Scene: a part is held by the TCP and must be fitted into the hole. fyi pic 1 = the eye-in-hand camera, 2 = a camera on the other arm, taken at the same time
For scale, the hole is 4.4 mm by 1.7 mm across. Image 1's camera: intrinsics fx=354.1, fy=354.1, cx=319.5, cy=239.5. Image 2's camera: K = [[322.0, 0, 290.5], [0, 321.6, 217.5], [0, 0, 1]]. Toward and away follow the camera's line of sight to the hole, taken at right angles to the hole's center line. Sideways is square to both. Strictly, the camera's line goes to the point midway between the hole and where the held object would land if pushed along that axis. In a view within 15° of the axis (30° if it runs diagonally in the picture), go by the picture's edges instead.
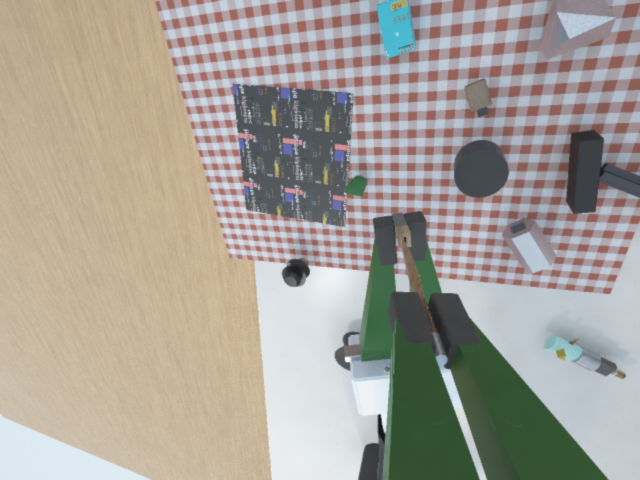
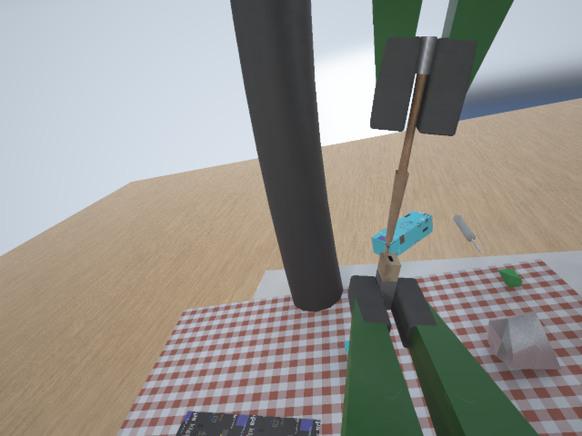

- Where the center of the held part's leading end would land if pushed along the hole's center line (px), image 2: (385,256)
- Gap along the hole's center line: 0 mm
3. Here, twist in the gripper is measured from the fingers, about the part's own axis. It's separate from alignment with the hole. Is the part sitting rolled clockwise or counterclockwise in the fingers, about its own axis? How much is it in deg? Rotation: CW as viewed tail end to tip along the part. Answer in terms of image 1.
Hard to tell from this view: somewhere between 6 degrees clockwise and 28 degrees counterclockwise. I'd look again from closer, or from another side.
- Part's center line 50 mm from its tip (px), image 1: (422,302)
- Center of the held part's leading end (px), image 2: (385,255)
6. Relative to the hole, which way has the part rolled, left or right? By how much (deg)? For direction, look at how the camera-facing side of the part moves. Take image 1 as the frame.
Hard to tell from this view: probably between 3 degrees right and 37 degrees right. A closer look or another angle would help.
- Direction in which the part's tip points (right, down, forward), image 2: [-0.03, 0.89, 0.46]
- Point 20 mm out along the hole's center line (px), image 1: (412,261)
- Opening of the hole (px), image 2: (390,258)
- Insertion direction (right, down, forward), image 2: [-0.05, 0.89, 0.45]
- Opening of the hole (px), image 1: (405,240)
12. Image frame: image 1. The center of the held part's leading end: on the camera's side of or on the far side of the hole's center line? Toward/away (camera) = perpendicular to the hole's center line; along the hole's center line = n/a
Camera's side
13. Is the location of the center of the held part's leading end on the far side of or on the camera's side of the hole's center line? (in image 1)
Camera's side
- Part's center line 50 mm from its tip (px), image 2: (409,134)
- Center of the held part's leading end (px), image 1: (401,238)
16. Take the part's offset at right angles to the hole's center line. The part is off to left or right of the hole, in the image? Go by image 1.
Left
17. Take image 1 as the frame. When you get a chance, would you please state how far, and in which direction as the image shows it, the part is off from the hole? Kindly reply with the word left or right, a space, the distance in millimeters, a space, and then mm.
left 1 mm
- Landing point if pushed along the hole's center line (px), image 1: (401,238)
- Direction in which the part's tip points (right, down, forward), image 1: [0.03, -0.53, 0.85]
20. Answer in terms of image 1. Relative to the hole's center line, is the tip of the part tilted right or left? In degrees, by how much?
Right, 1 degree
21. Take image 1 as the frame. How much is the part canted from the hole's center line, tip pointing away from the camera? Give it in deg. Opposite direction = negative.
0
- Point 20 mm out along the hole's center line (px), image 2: (400,215)
